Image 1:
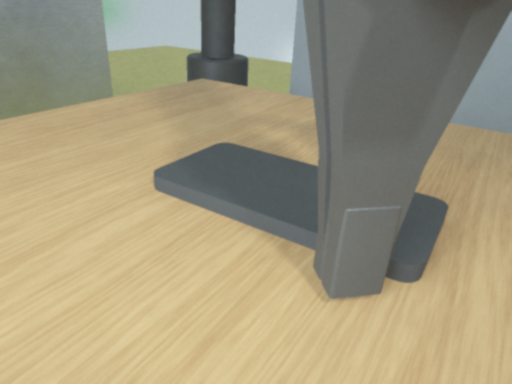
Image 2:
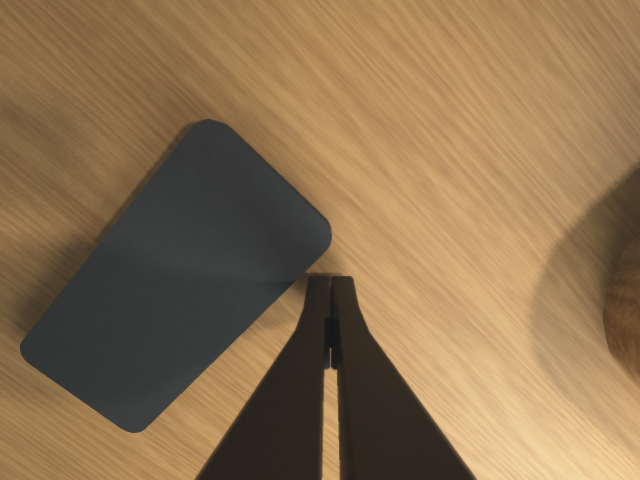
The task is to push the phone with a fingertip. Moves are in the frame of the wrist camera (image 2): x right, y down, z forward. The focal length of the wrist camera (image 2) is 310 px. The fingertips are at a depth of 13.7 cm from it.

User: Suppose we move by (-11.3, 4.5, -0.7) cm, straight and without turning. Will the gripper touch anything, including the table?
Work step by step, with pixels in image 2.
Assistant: Path of the gripper's tip: (330, 296) to (63, 405)
Height above the table: 0.5 cm to 2.6 cm
After 0.9 cm, a finger hits the phone at (289, 286).
Answer: Yes

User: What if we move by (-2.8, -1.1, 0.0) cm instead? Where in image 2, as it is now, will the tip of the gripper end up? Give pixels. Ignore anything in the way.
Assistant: (268, 271)
